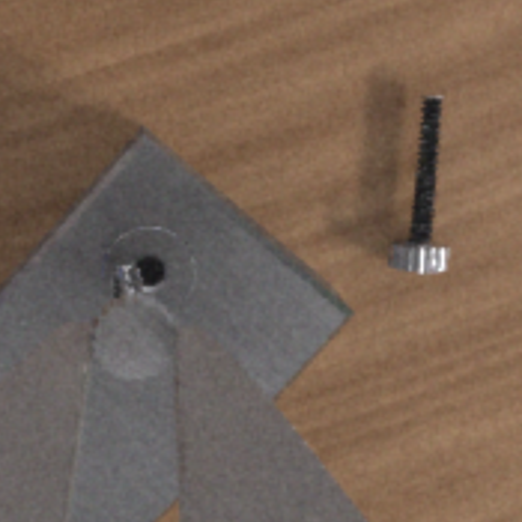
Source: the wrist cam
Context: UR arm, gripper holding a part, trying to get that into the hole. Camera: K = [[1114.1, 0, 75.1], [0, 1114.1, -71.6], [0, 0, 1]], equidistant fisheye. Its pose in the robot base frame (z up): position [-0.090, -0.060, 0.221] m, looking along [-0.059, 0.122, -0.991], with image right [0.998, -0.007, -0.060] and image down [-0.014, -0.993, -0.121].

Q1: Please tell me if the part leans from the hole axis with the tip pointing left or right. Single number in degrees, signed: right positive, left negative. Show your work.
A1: Tip at [126, 278]
30 mm back along its center line: [133, 332]
If it were straight, that would be at [123, 317]
The difference has a component of 10.1 px right
At about 6.99 px/mm, that's 10.1 / 6.99 = 1.4 mm
Its back end leans asin(1.4 / 30) = 3° that way, so its tip points left
Answer: -3
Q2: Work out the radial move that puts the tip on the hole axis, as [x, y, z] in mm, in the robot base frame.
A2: [3.9, 0.7, 0.0]
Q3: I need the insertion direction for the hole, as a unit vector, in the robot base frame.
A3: [0.00, 0.00, -1.00]
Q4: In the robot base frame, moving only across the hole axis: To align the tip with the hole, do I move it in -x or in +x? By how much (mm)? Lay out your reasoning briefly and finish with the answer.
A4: Move right ≈ 3.9 mm, along [1.00, -0.01, 0.00]
Move down in the image ≈ -0.8 mm, along [-0.01, -1.00, 0.00]
x: 3.9 × 1.0 + -0.8 × -0.01 = 3.9 mm
Answer: +x, 3.9 mm
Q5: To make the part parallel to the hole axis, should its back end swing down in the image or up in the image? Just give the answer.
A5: Up
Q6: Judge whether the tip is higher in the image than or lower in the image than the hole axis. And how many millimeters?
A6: Lower, 0.8 mm
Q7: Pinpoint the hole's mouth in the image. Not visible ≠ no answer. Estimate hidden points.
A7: [149, 272]
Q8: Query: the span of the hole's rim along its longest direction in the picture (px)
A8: 32 px
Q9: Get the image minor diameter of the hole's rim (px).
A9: 30 px
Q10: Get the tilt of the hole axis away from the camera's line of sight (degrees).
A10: 11 degrees
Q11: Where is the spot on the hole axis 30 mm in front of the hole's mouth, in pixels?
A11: [150, 310]
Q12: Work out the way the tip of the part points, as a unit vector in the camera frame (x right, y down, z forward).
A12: [0.01, 0.04, 1.00]
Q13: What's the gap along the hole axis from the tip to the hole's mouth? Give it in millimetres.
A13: Hard to tell when looking along the axis: about 0 to 5 mm. A side view would help.
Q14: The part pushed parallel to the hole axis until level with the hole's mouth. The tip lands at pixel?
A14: [126, 276]
